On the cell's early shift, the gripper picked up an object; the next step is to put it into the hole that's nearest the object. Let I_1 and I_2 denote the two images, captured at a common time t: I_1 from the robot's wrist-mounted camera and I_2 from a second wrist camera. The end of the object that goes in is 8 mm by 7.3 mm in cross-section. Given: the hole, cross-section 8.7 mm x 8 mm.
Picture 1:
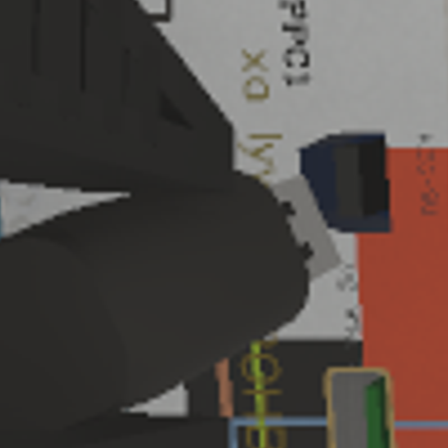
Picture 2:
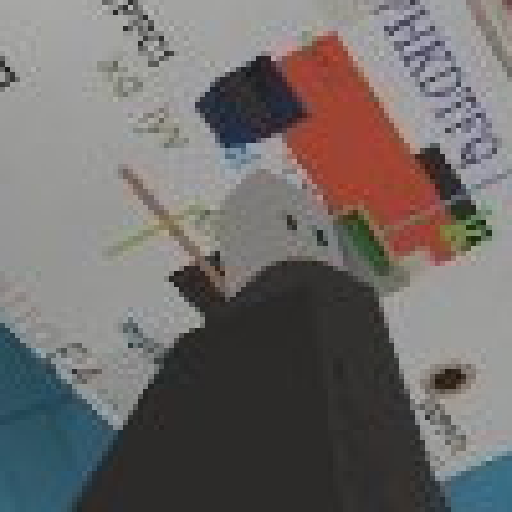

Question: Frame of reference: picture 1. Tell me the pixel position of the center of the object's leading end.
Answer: (286, 234)
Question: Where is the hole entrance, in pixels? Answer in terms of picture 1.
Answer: (344, 183)
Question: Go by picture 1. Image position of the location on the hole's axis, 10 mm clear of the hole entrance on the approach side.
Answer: (300, 193)
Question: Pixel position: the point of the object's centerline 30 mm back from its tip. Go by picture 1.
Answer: (96, 311)
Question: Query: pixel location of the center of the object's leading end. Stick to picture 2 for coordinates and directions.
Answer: (263, 208)
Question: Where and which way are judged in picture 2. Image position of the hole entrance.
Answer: (249, 106)
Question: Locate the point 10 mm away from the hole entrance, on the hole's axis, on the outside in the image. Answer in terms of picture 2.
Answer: (268, 184)
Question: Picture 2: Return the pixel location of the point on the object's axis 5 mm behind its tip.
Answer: (274, 250)
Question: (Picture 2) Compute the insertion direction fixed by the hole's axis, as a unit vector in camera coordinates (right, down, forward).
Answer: [-0.14, -0.77, 0.62]
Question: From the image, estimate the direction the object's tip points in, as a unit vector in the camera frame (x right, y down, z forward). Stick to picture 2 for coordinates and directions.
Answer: [-0.17, -0.79, 0.59]
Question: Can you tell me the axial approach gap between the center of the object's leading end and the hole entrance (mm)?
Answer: 9 mm
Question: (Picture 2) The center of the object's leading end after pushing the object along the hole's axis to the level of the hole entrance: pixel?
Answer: (247, 141)
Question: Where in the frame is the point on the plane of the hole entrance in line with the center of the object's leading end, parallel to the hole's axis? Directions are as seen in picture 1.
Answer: (325, 222)
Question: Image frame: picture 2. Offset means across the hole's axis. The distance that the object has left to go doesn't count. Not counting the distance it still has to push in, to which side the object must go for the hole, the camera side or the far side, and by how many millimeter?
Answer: To the camera side, 4 mm.
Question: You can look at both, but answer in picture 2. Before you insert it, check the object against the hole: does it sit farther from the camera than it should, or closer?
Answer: Farther
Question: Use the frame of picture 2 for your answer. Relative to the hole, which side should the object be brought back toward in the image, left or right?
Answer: Right
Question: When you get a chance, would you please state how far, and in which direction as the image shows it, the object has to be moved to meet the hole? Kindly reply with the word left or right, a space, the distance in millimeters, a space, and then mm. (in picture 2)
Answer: right 1 mm
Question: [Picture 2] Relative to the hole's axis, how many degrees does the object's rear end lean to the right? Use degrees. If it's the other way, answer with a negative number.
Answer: 1
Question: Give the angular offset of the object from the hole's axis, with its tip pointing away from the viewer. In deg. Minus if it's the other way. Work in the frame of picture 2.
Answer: -2
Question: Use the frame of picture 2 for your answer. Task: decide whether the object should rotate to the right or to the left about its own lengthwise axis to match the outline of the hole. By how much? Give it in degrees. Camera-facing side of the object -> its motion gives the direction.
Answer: right, 20°
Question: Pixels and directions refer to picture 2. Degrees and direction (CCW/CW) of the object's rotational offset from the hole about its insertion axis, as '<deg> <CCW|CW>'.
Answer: 20 CCW
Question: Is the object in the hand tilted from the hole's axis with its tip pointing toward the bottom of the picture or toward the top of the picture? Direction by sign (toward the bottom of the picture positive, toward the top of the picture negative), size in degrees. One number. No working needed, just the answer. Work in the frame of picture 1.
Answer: -3
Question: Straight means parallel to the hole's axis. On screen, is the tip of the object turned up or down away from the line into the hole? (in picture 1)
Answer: up
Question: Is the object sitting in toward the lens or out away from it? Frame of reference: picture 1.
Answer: out
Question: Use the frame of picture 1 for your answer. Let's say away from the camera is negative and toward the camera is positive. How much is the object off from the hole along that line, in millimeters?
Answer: -3 mm
